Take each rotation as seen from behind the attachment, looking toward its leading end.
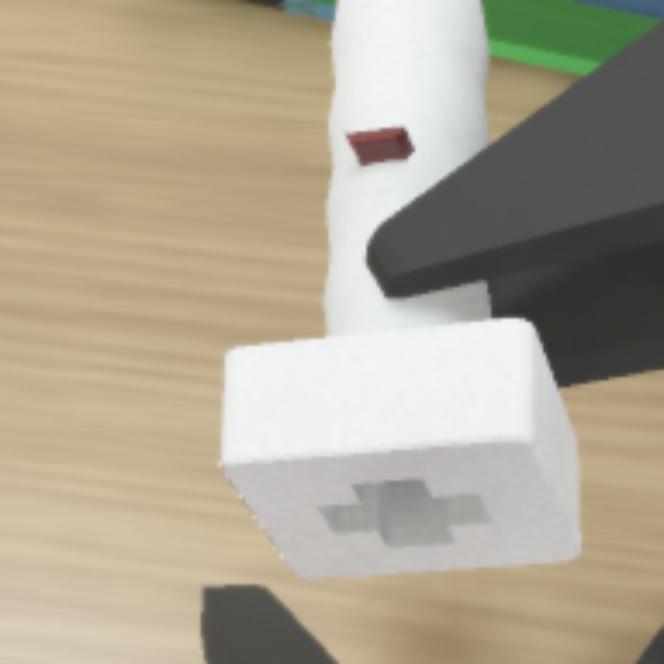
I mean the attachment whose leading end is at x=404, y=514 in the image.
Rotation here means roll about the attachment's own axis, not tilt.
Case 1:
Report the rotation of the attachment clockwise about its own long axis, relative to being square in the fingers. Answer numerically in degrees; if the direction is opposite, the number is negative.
+18
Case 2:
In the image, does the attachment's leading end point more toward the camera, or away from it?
toward
